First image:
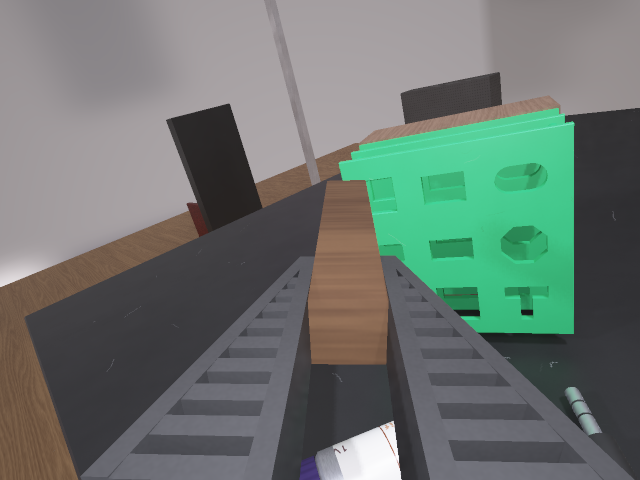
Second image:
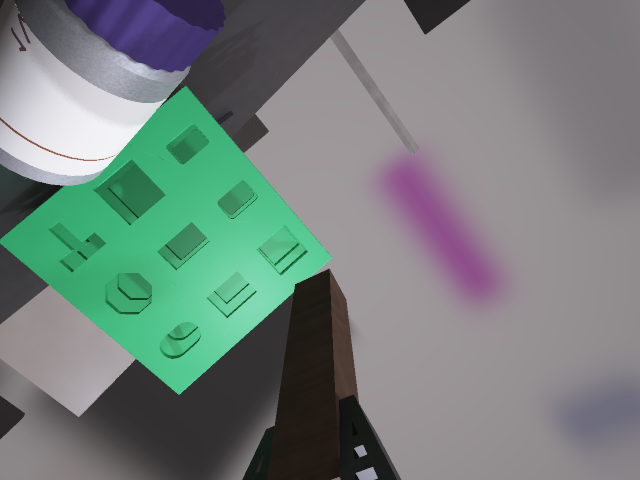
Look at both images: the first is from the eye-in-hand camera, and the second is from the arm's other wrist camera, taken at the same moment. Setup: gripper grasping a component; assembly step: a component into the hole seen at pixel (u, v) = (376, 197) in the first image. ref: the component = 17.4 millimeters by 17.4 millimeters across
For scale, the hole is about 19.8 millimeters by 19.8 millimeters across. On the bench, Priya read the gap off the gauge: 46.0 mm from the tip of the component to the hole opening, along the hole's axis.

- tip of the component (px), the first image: (346, 198)
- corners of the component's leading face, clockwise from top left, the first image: (327, 180), (365, 179), (365, 216), (328, 216)
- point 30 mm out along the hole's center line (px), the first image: (363, 216)
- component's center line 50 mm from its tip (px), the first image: (347, 241)
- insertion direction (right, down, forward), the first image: [0.35, -0.44, 0.83]
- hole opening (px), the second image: (282, 250)
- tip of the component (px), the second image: (320, 291)
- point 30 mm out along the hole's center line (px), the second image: (291, 261)
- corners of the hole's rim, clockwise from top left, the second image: (257, 249), (284, 225), (307, 251), (280, 274)
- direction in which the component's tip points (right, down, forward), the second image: [0.00, -0.36, 0.93]
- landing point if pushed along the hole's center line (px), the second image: (301, 268)
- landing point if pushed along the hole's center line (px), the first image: (370, 171)
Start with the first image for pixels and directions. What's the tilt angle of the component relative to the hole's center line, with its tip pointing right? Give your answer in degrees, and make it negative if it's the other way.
-17
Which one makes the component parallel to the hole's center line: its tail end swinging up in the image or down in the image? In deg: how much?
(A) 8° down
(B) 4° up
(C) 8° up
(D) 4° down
D
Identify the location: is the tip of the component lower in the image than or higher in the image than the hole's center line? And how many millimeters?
higher, 15 mm
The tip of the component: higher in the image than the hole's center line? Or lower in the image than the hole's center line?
higher
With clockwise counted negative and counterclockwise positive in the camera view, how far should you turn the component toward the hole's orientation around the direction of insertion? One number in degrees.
+12°
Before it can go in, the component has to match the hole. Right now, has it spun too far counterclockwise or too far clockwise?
clockwise
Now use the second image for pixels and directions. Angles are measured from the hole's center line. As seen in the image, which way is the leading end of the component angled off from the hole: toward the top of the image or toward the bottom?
top
